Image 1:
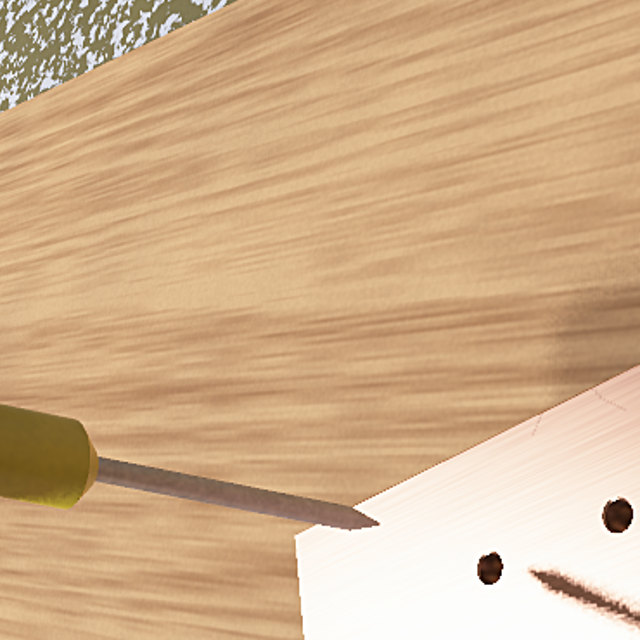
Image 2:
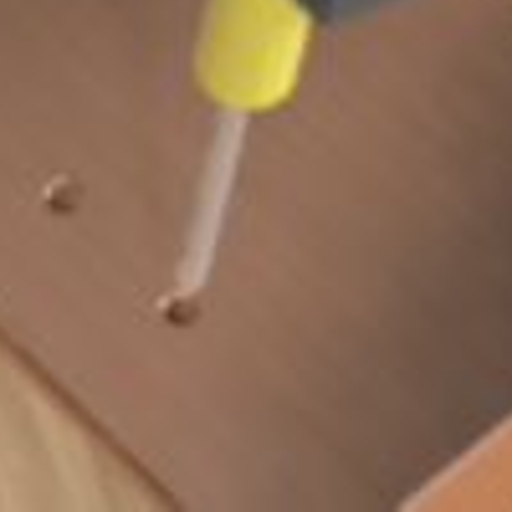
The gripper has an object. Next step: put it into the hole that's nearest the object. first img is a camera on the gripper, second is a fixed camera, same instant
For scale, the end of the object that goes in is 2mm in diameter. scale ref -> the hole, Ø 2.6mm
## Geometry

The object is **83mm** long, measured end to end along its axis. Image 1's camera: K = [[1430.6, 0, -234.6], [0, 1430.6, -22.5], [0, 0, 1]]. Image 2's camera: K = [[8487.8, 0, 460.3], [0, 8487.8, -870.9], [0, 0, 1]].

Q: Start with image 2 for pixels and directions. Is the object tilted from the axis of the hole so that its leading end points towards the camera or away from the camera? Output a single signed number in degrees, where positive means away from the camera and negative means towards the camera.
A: -2

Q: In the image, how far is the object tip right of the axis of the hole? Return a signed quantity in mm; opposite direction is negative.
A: 0.5

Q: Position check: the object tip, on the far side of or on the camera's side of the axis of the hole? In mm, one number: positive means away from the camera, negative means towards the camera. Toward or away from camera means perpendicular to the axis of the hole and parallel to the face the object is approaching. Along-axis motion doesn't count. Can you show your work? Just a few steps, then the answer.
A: Image 2: leading end at x=185, y=297, hole at x=179, y=310
Image 1: leading end at x=379, y=524, hole at x=489, y=567
Let g be the gap along the axis, d the offset away from image 2's camera, and s the offset to the right in image 2
s ≈ 0.5 mm
In image 2 it looks 0.9 mm out along the axis: 0.51 g + 0.86 d = 0.9
In image 1 it looks 8.9 mm out along the axis: 0.74 g - 0.67 d + 0.05 s = 8.9
Solving: g = 8.4 mm, d = -3.9 mm
Final answer: -3.9

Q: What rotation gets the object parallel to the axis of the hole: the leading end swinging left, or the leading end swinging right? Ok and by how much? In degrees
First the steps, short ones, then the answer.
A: Leading end at x=185, y=297
30 mm back along its center line: x=243, y=71
If it were straight, that would be at x=175, y=83
The difference has a component of 68.4 px right
At about 13.89 px/mm, that's 68.4 / 13.89 = 4.9 mm
Its tail end leans asin(4.9 / 30) = 9° that way, so its leading end points left
Final answer: 9 degrees right
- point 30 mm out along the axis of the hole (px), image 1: x=197, y=447
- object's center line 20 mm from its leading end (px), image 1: x=179, y=485
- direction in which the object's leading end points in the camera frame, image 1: [0.94, 0.25, 0.23]
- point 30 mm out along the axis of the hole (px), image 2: x=169, y=99
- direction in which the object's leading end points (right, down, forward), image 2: [-0.16, 0.65, 0.75]
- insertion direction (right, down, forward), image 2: [0.00, 0.62, 0.78]
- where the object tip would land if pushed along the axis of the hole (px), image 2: x=188, y=355
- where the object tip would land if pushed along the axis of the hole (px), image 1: x=456, y=556

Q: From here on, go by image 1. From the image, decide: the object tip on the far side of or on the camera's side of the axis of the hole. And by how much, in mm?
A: 4.0 mm to the far side

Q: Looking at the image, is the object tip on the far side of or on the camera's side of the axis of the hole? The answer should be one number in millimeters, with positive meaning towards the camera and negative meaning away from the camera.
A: -4.0
